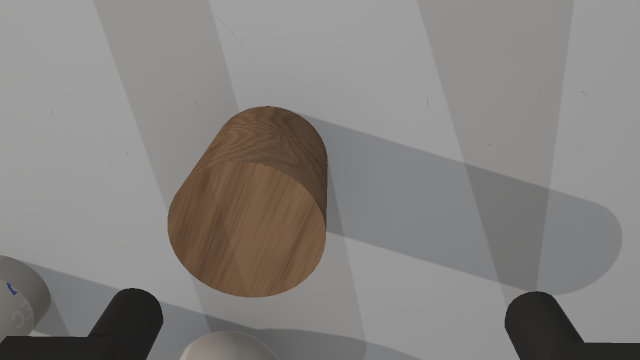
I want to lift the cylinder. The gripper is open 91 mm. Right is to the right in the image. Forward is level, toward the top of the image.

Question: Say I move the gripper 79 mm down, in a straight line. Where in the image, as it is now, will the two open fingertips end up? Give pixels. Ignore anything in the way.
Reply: (225, 183) and (440, 184)

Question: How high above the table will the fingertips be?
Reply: 18 mm

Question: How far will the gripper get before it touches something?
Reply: About 36 mm
